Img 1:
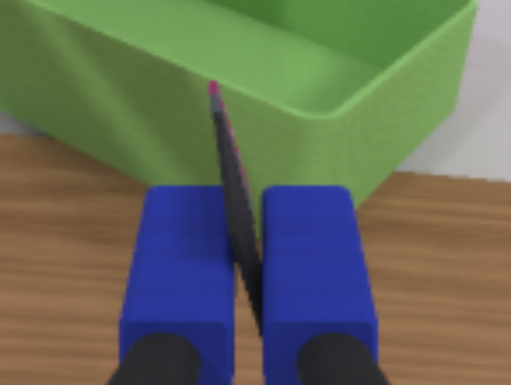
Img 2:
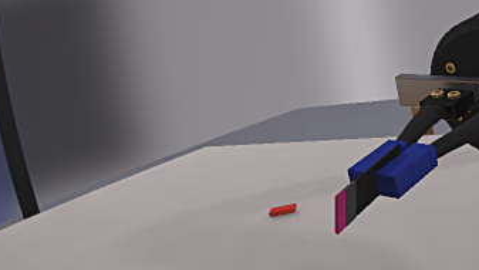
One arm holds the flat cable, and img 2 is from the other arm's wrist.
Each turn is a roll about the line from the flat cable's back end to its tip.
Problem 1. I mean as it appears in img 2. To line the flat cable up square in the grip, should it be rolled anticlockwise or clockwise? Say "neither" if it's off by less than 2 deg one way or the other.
anticlockwise
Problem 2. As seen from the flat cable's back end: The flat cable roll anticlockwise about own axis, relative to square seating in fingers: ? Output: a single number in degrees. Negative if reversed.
16
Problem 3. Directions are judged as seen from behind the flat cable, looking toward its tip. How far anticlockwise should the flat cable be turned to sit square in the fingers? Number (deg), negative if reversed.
-16
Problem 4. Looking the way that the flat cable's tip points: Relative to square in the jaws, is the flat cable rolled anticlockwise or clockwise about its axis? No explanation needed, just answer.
anticlockwise
